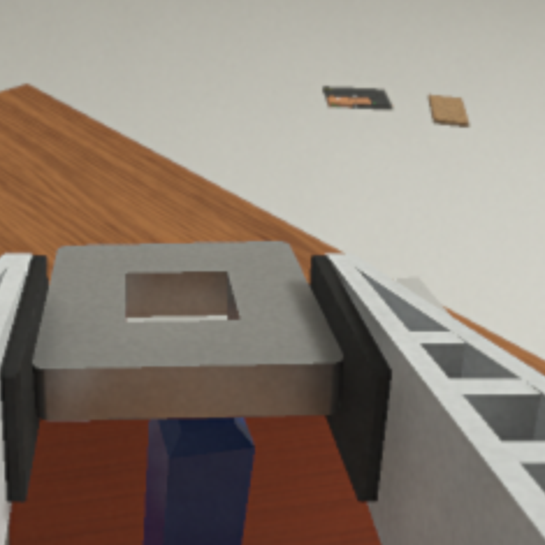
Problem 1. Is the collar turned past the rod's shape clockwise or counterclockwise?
clockwise
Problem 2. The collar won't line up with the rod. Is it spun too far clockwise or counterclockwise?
It's spun 10° too far clockwise.
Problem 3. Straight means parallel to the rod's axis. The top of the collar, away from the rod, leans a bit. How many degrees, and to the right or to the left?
4° to the left
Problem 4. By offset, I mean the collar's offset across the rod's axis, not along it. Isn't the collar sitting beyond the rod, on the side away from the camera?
No
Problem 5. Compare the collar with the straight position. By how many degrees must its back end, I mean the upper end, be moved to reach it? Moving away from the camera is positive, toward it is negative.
-11°
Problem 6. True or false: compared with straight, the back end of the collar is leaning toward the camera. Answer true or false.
false
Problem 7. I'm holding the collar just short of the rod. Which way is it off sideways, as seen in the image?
Left.
